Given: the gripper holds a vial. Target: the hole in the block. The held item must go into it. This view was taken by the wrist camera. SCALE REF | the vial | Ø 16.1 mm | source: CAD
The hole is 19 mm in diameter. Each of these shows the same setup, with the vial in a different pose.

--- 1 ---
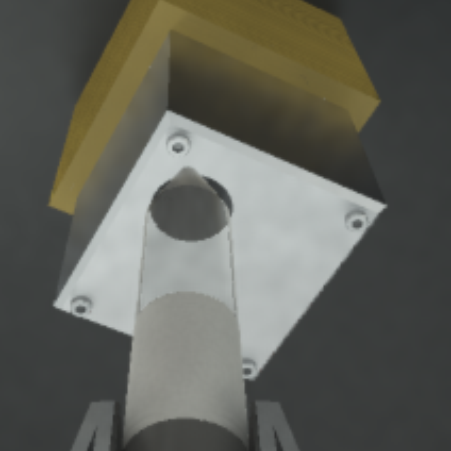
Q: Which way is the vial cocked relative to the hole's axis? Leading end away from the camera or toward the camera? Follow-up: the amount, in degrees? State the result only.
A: Away, 2°
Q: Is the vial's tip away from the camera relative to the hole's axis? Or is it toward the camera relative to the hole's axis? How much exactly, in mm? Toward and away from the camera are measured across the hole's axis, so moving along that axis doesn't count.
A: Toward, 17.4 mm

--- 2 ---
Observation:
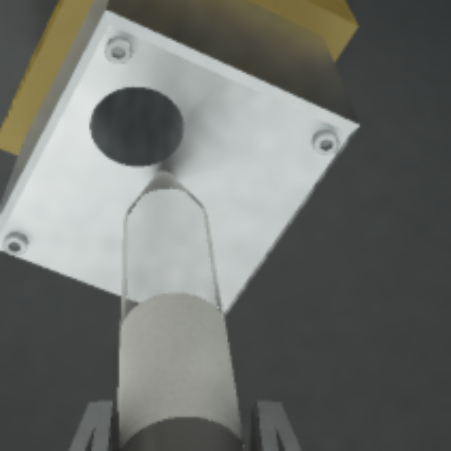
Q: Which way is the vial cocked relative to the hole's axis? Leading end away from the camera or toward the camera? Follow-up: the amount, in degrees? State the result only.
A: Away, 4°
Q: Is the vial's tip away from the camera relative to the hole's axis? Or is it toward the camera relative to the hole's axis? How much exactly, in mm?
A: Away, 11.8 mm

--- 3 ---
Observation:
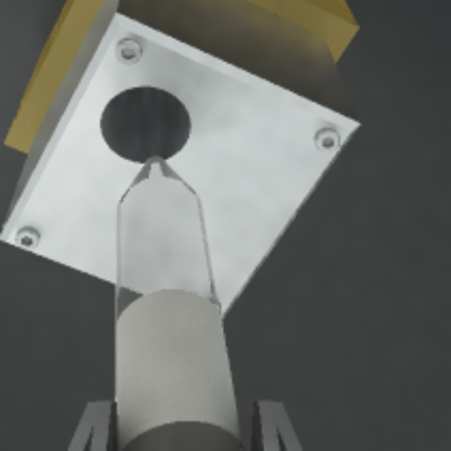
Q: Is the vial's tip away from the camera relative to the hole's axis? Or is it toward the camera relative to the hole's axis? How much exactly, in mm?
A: Away, 5.7 mm

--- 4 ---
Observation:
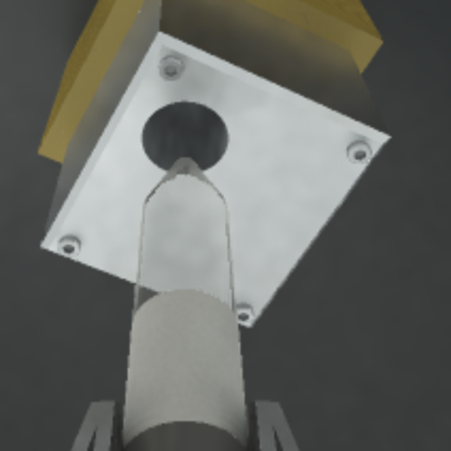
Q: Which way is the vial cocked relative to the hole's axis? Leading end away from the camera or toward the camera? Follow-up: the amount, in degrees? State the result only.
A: 0°
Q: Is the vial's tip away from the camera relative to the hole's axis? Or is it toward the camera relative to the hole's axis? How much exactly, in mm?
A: 0.0 mm

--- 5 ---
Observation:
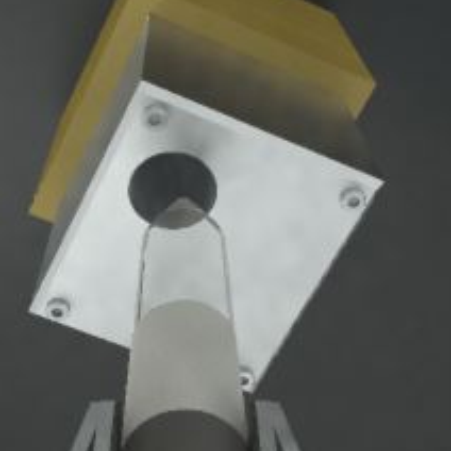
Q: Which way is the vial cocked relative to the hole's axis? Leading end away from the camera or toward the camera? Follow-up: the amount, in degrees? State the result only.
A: Away, 5°
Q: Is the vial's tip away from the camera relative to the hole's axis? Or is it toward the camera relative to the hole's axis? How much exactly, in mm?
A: Away, 2.0 mm

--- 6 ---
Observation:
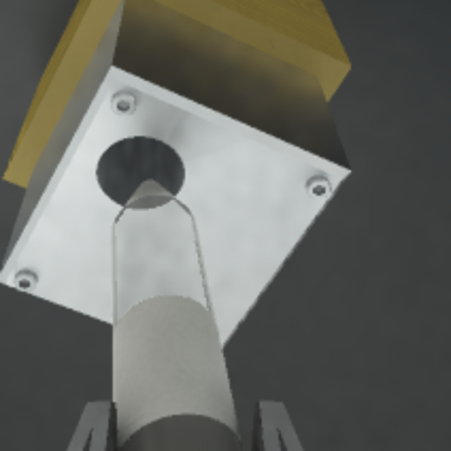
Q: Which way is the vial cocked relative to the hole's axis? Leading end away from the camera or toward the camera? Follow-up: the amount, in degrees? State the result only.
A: Away, 6°
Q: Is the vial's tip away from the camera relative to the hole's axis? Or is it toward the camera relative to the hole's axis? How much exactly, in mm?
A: 0.0 mm

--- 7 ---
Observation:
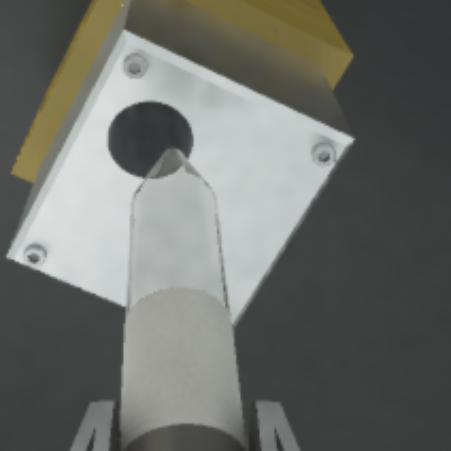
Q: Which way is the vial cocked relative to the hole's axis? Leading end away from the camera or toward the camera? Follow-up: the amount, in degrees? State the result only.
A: Toward, 8°
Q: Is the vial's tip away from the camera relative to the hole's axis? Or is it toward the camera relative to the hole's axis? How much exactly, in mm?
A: Toward, 2.5 mm

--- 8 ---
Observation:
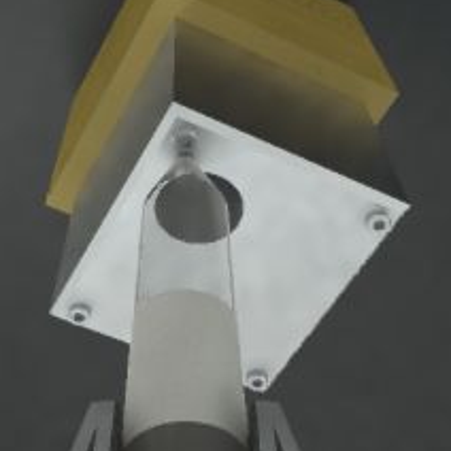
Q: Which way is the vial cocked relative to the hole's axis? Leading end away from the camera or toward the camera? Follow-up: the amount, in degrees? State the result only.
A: 0°
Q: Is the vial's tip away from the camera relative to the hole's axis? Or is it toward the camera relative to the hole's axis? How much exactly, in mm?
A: Toward, 11.6 mm
